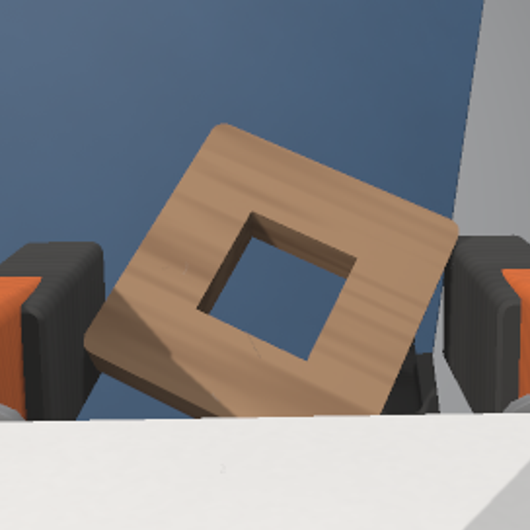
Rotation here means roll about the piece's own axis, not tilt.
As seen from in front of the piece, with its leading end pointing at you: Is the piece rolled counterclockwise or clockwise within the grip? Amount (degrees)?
counterclockwise, 27 deg

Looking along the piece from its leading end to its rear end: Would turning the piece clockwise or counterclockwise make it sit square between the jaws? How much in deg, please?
clockwise, 27 deg
